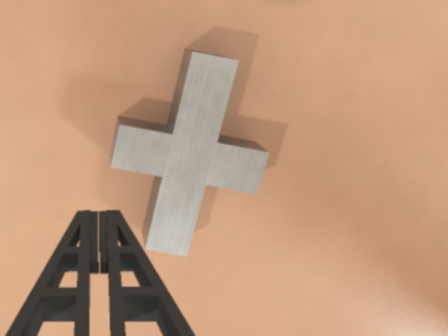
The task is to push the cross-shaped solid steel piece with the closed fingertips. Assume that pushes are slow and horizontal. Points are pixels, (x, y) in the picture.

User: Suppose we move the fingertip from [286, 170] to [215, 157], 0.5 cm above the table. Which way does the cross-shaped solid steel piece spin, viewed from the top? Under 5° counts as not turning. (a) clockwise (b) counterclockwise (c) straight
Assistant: c

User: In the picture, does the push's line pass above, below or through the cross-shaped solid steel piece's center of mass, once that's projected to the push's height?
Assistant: Through it

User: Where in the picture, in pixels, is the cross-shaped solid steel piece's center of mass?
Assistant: [185, 154]

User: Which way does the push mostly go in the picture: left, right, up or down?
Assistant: left
